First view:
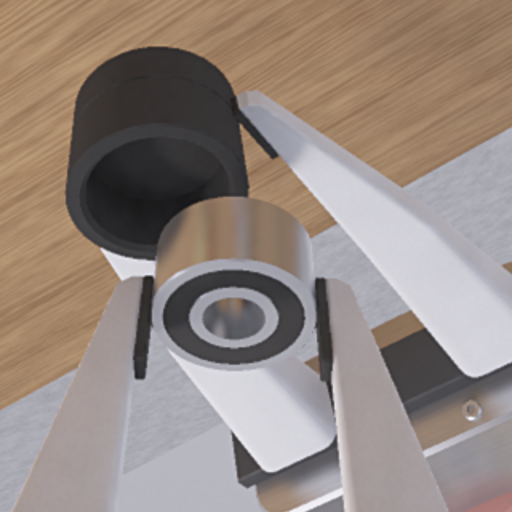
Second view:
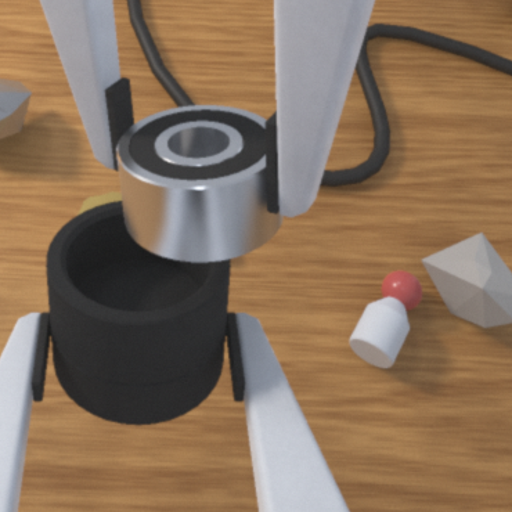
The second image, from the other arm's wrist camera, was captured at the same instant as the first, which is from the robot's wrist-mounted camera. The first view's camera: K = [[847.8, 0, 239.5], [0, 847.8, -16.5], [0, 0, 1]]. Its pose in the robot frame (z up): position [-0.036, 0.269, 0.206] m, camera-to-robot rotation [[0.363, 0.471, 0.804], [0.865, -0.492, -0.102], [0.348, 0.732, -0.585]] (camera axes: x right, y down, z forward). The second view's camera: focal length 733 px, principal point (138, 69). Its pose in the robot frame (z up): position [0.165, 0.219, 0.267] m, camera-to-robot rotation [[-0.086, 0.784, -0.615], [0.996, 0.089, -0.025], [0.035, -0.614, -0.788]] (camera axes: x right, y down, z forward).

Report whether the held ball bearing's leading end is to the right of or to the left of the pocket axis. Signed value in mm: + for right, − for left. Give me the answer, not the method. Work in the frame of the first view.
13

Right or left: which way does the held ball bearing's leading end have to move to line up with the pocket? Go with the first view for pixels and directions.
left

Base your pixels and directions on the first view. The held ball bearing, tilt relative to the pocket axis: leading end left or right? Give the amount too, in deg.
right, 6°

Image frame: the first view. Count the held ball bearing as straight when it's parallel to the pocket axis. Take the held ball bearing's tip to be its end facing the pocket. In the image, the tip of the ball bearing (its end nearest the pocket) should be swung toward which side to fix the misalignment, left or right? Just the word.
left

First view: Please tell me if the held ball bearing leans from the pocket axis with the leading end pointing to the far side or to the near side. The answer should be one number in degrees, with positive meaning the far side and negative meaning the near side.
0
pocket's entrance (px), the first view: (158, 196)
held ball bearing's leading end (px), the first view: (234, 253)
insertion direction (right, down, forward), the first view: [-0.10, -0.49, 0.86]
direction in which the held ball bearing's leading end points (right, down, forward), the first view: [0.00, -0.50, 0.86]
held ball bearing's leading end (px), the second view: (203, 210)
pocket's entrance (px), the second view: (138, 253)
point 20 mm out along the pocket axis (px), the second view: (138, 165)
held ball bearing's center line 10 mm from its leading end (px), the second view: (199, 160)
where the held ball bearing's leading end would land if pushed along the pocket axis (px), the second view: (199, 279)
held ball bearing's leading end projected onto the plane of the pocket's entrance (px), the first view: (227, 191)

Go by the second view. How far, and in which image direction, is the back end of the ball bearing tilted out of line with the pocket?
5° to the left
